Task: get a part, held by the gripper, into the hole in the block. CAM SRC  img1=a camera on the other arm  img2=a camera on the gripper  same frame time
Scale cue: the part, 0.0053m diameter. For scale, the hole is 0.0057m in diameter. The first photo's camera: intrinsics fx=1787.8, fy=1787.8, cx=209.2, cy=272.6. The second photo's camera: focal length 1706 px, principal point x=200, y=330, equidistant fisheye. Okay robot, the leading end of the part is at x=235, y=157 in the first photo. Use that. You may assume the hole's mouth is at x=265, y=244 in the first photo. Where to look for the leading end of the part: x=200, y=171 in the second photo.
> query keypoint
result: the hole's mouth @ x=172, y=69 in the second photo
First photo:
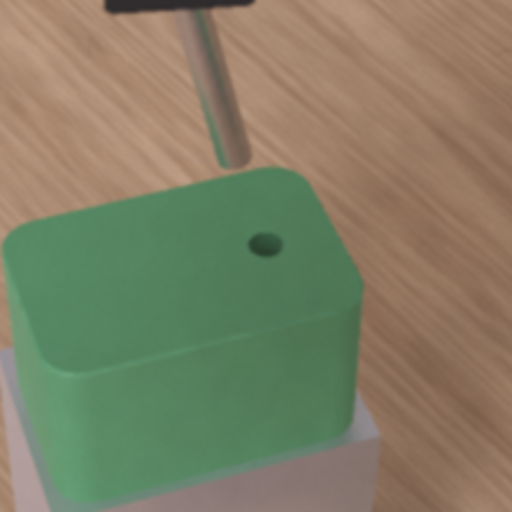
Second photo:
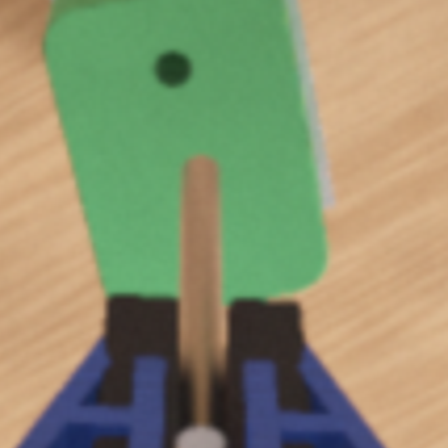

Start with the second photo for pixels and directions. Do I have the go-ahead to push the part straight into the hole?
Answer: No. Tilt the part's tail end 12° toward the viewer, pivoting on its tip. Shift the part 4.1 mm to the left and 5.4 mm toward the viewer. Then push it straight in.
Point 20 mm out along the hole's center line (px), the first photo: x=267, y=149
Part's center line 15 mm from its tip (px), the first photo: x=212, y=82
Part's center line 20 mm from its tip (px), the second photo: x=200, y=270
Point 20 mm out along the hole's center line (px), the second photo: x=170, y=126
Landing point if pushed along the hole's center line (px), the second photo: x=200, y=104
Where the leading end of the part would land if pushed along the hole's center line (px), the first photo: x=234, y=265
